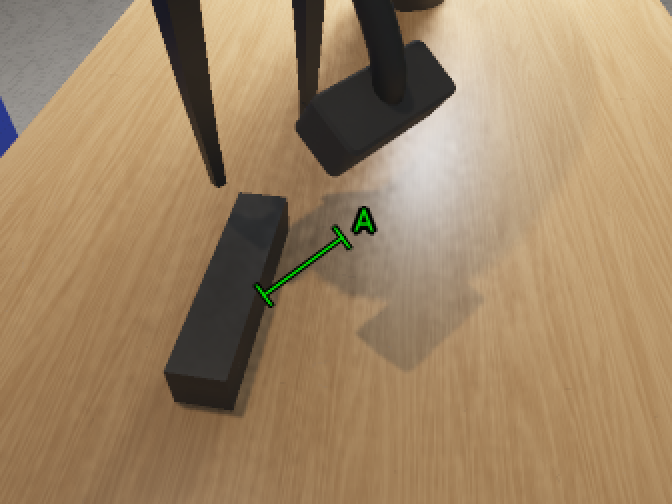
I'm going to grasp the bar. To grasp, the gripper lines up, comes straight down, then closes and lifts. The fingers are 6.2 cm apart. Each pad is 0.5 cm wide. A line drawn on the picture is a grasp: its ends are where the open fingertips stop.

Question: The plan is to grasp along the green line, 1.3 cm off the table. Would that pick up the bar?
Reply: No.
